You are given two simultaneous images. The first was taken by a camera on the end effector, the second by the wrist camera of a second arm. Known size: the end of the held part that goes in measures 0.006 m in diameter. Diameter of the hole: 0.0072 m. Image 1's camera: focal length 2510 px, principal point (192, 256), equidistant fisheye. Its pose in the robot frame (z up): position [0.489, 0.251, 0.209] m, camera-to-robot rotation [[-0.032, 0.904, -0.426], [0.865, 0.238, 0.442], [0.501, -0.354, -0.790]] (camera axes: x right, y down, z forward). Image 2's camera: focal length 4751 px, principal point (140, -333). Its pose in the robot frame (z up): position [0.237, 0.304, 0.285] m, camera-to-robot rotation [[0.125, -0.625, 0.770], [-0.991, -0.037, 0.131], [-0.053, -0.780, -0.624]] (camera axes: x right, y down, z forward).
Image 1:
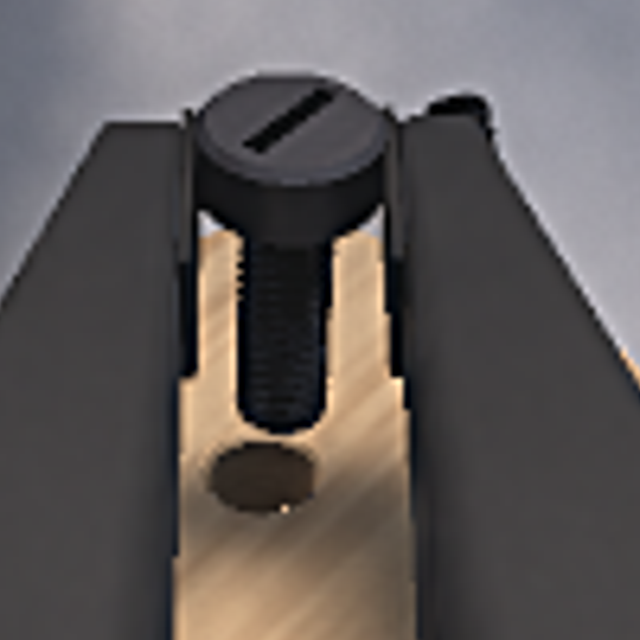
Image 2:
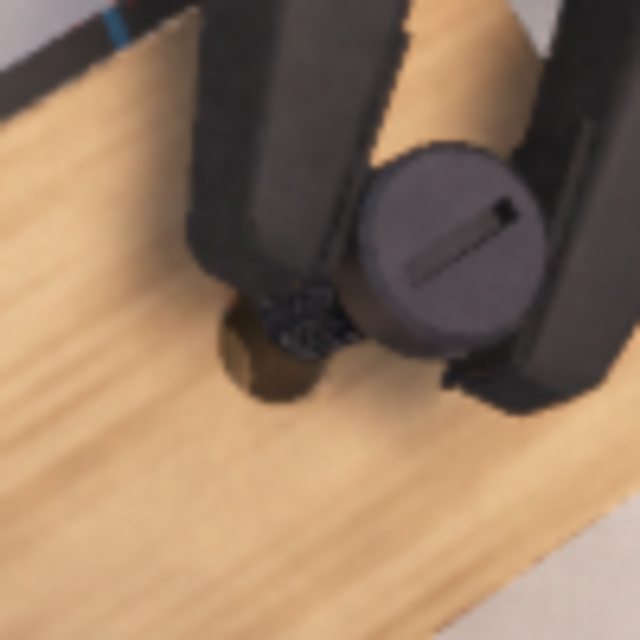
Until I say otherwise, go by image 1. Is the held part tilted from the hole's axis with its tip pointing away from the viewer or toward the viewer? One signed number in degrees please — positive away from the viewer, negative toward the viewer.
0.0

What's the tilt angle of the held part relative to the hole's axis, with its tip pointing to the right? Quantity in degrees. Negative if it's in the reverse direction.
-2.0
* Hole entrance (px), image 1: (262, 472)
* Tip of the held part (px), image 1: (280, 407)
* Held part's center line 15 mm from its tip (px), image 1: (287, 220)
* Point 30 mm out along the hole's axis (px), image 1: (256, 93)
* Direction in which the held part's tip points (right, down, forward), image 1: [-0.01, 0.79, 0.61]
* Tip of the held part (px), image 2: (303, 312)
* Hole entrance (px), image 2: (278, 342)
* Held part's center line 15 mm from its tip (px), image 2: (406, 265)
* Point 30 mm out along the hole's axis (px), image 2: (503, 257)
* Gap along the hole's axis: 6.0 mm
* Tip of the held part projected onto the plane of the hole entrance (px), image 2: (262, 328)
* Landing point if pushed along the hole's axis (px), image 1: (281, 476)
